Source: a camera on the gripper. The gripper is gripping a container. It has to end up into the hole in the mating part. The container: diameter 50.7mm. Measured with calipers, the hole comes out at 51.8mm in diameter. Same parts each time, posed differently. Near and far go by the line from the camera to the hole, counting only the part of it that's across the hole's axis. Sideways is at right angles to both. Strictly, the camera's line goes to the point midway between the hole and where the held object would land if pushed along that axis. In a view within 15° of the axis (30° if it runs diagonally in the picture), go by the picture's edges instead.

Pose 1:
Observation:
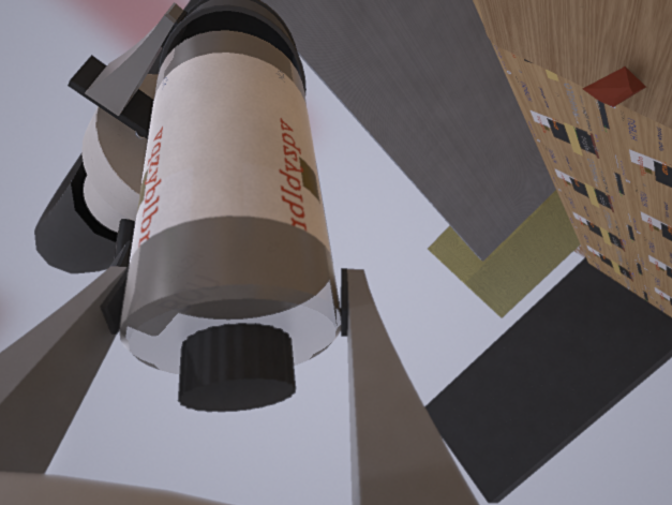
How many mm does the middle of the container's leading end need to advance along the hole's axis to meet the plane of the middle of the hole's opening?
Can't tell exactly from nearly end-on: probably 10 to 28 mm. A look from the side would help.

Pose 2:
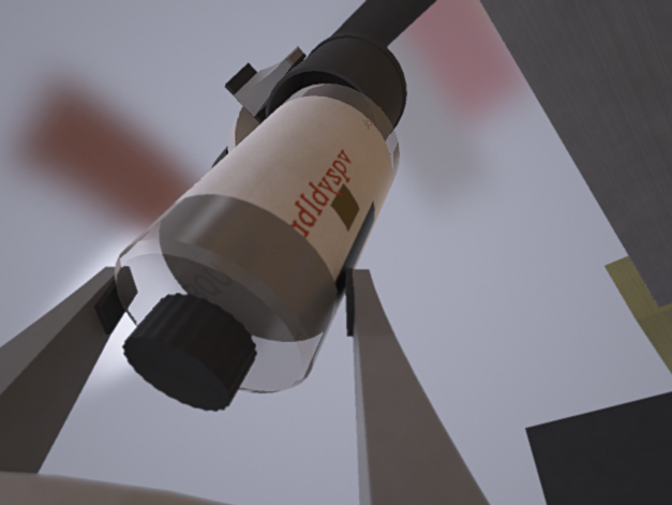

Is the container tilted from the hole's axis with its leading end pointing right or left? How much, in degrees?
0°

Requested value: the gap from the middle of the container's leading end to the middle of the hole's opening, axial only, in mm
24.1 mm

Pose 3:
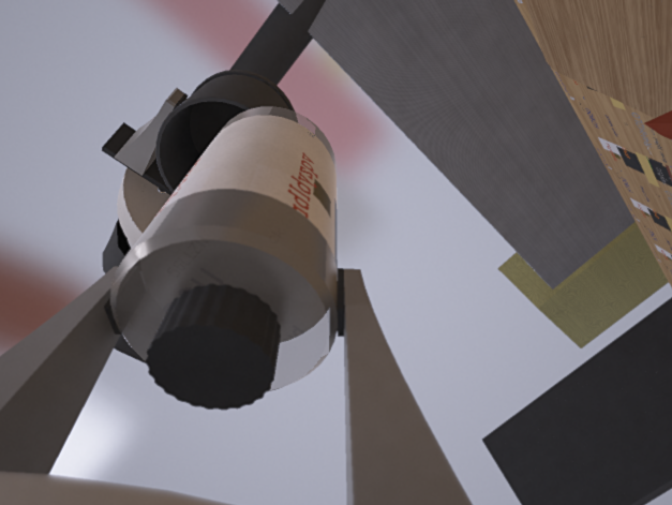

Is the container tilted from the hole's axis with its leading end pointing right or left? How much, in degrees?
0°

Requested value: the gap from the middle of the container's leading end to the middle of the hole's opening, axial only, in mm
4.9 mm
